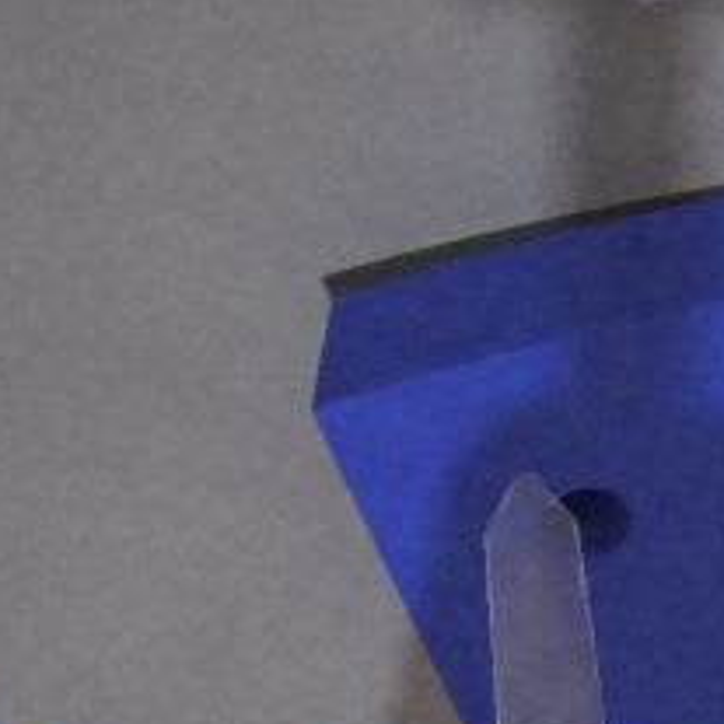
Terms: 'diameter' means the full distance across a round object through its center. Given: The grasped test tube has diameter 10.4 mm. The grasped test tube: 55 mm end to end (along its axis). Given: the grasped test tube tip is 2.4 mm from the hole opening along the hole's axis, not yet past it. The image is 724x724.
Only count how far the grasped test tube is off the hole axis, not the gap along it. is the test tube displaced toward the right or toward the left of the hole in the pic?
toward the left
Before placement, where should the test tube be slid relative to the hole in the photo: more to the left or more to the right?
It should be slid more to the right.
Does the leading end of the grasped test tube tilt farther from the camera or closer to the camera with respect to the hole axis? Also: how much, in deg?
6° closer
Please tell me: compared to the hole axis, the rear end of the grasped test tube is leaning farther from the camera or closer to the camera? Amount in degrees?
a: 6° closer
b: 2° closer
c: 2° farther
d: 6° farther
d
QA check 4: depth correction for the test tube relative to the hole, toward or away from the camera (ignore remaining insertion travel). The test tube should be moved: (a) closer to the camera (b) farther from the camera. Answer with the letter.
b
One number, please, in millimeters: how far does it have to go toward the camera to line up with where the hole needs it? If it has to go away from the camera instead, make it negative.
-10.0 mm
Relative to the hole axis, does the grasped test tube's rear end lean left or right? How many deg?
1° right
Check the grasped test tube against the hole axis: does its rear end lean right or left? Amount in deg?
1° right
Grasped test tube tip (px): [526, 480]
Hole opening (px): [588, 529]
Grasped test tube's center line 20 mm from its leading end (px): [538, 606]
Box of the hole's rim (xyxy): [543, 493, 632, 563]
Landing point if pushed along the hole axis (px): [525, 469]
